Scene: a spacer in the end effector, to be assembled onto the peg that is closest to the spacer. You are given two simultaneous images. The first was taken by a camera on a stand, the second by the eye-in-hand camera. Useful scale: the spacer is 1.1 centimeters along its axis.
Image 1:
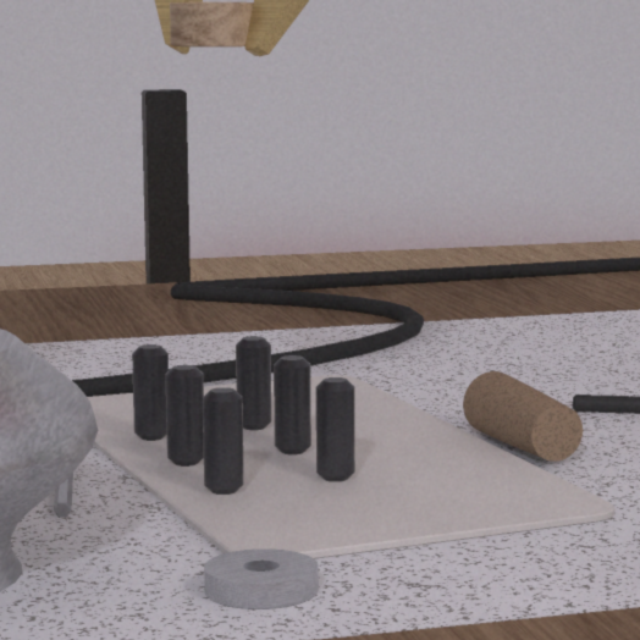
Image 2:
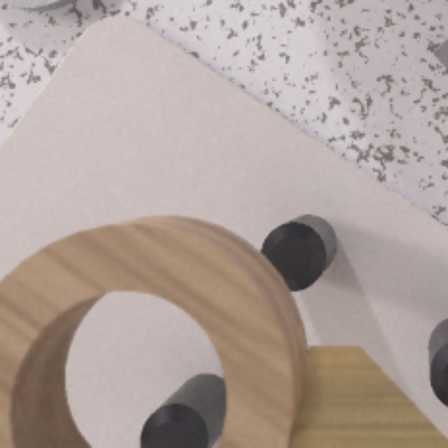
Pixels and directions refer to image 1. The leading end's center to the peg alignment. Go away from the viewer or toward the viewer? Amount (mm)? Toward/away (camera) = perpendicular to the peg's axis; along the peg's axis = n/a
Toward, 0.5 mm
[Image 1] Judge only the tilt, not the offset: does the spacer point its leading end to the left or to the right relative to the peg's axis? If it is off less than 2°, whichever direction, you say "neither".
neither
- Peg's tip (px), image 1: (222, 390)
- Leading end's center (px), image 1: (214, 45)
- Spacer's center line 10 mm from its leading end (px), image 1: (213, 5)
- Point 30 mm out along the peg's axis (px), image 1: (220, 276)
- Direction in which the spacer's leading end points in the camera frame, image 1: [0.00, 0.98, 0.19]
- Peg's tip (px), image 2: (291, 257)
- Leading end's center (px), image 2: (159, 371)
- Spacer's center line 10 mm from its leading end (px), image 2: (121, 403)
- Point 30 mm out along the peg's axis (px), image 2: (263, 279)
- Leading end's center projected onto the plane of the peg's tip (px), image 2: (296, 258)
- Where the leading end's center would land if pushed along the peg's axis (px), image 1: (220, 389)
